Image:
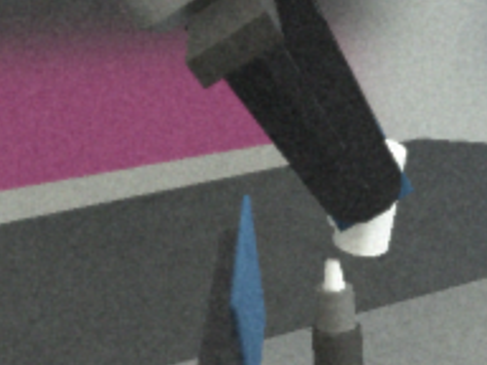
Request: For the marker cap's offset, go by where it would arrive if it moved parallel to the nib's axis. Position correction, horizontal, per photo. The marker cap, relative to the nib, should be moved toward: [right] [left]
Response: Left
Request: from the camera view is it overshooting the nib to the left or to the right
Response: to the right
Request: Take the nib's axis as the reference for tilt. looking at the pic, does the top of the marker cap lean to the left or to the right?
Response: right
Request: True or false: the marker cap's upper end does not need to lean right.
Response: true
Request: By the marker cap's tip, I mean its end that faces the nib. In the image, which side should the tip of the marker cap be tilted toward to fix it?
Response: Right
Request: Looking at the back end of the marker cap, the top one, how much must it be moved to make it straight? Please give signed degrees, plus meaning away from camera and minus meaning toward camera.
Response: +11°
